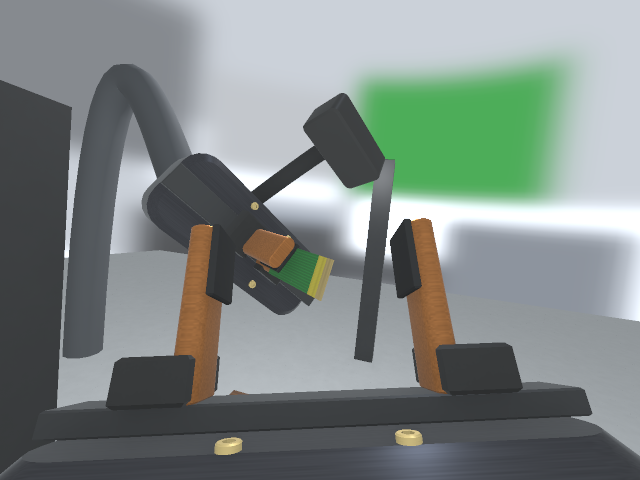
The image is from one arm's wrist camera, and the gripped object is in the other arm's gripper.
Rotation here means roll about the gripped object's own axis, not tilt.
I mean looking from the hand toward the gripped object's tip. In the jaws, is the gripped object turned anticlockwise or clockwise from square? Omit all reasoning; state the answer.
clockwise
